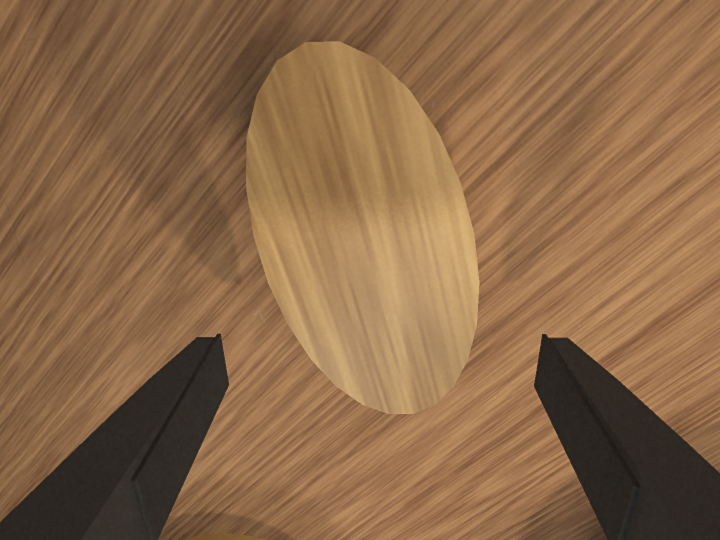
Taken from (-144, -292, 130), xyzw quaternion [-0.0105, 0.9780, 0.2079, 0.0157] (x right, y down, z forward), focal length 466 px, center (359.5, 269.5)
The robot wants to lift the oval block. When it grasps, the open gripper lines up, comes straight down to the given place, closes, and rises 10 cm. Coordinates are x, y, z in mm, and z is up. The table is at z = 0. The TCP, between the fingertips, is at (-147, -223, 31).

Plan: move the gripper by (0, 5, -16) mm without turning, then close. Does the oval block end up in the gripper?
Yes.

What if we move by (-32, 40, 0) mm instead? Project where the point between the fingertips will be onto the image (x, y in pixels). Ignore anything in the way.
(486, 480)

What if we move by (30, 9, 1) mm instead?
(264, 386)

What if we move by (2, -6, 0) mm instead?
(372, 340)
